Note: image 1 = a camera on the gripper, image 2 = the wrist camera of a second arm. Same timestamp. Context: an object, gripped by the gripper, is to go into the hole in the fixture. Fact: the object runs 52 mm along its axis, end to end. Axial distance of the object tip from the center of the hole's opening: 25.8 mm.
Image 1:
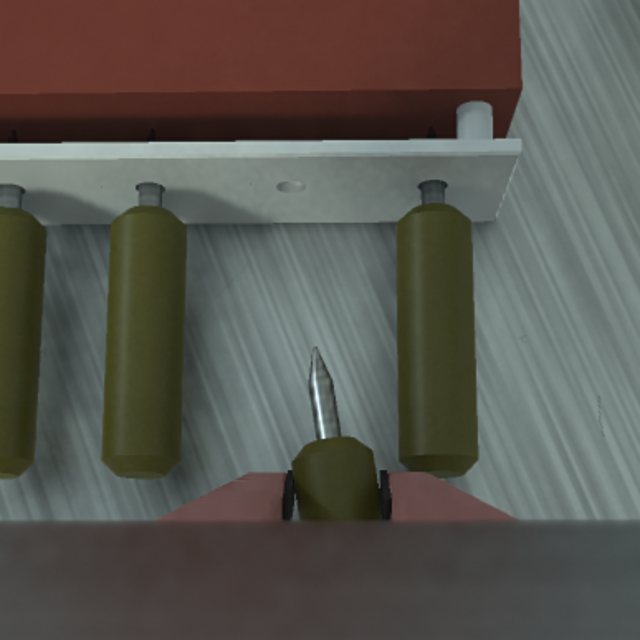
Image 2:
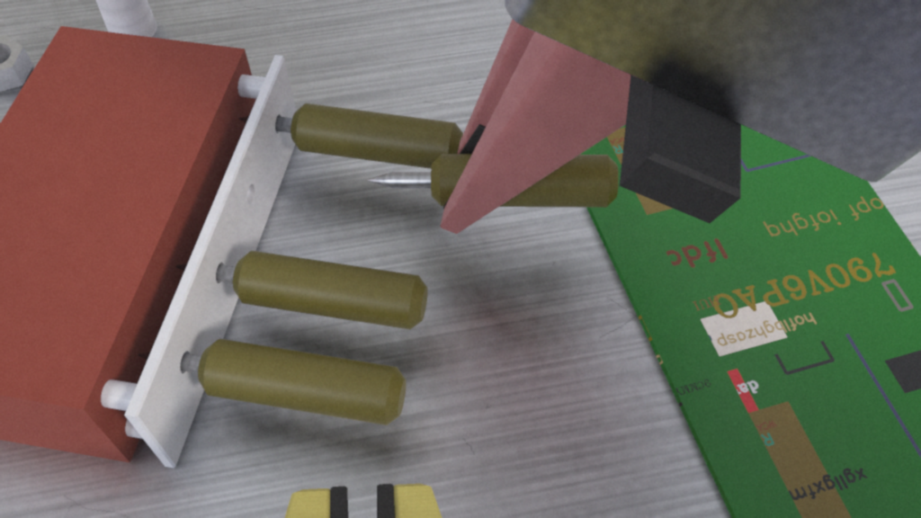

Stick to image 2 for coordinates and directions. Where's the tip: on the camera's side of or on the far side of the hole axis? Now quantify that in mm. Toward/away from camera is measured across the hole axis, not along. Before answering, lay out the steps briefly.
Image 2: tip at [368, 180], hole at [250, 194]
Image 1: tip at [315, 347], hole at [291, 187]
Let g be the gap along the axis, d the offset away from image 2's camera, and s the offset downward in image 2
s ≈ -6.4 mm
In image 2 it looks 23.4 mm out along the axis: 0.94 g + 0.34 d + 0.01 s = 23.4
In image 1 it looks 3.4 mm across the axis (right is positive): 0.63 d - 0.77 s = 3.4
Solving: g = 25.8 mm, d = -2.4 mm
Final answer: Camera's side, 2.4 mm
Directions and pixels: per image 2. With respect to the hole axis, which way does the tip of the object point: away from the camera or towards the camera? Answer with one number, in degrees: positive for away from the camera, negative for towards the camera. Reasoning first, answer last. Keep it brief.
If it were straight, the object would be seen about 78° from end-on
It's seen about 82° from end-on
Its back end leans 82 - 78 = 4° away from the camera, so its tip points towards the camera
Final answer: -4
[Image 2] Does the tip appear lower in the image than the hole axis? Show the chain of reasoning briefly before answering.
Tip at [368, 180], hole at [250, 194]
Gap along the axis ≈ 25.8 mm
Pushed straight in, it lands at [250, 163]
Its miss has a component of 29.9 px up in the image
Scale that way ≈ 4.65 px/mm
Offset = 29.9 / 4.65 = 6.4 mm
Final answer: No
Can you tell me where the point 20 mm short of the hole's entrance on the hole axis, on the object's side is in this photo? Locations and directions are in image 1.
[290, 318]
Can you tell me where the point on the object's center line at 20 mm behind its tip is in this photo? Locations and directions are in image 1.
[337, 490]
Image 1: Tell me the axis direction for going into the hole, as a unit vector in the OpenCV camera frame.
[0.00, -0.98, 0.19]
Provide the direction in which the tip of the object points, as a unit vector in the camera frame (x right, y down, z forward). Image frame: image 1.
[-0.15, -0.97, 0.21]
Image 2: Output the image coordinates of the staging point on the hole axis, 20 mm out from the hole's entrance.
[340, 206]
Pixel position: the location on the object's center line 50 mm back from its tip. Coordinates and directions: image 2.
[606, 181]
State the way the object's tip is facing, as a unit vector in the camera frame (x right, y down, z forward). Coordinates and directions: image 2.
[-1.00, -0.01, 0.04]
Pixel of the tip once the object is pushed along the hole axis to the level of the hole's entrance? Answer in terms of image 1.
[315, 169]
